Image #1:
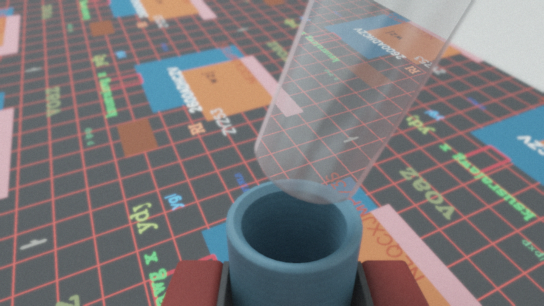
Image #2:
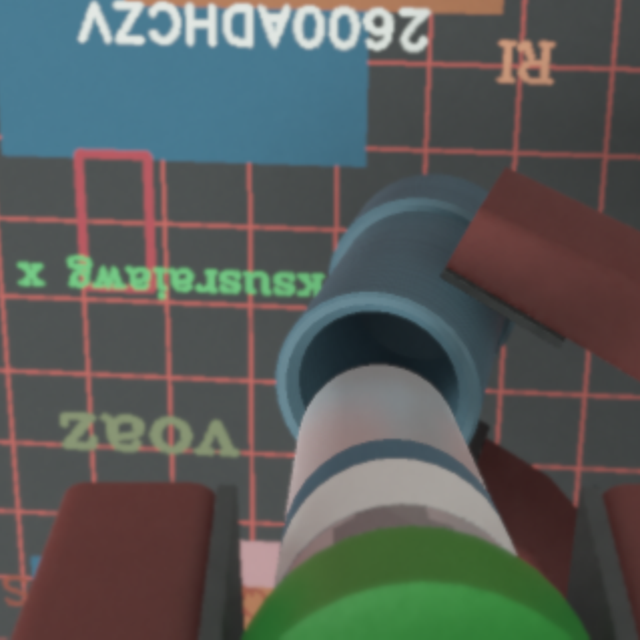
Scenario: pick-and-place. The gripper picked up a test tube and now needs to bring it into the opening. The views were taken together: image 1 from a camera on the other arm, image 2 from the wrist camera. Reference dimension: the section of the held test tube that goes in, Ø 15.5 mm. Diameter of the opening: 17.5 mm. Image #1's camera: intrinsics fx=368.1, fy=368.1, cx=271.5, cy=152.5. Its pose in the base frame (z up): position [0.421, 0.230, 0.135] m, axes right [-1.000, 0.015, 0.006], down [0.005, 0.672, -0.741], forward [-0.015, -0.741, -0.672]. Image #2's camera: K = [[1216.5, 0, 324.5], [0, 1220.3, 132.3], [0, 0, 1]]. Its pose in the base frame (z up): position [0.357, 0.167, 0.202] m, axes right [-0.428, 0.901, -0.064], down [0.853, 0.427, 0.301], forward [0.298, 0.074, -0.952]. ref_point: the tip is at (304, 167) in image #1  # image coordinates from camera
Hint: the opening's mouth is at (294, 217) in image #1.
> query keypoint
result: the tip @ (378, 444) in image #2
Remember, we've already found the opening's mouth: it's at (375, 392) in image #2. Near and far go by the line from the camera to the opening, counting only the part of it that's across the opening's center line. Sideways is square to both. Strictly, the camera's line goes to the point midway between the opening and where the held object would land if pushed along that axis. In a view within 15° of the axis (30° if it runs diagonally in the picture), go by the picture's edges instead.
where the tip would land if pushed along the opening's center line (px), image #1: (301, 226)

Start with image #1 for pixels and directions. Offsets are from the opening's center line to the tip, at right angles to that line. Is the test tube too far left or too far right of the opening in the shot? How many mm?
Right, 1.3 mm

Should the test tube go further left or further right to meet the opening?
left

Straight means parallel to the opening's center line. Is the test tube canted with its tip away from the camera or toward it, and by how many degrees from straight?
Tip away from the camera, 2.8°
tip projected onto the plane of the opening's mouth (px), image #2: (398, 395)
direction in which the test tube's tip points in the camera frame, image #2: [0.01, 0.03, 1.00]
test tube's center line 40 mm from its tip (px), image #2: (397, 586)

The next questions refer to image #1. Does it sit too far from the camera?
No.

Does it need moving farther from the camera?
Yes.
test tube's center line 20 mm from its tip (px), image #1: (370, 35)

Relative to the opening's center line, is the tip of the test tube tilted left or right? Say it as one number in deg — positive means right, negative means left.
-19.0

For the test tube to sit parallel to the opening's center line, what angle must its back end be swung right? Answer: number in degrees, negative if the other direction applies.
-19.0
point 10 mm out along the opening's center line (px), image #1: (296, 166)
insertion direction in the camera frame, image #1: [0.00, 0.85, 0.52]
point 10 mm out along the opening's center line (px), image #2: (356, 435)

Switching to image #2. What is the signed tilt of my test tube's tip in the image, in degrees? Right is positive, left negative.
-6.2°

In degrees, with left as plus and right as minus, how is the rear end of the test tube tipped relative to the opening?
-6.2°

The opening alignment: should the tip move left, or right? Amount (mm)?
left, 2.3 mm
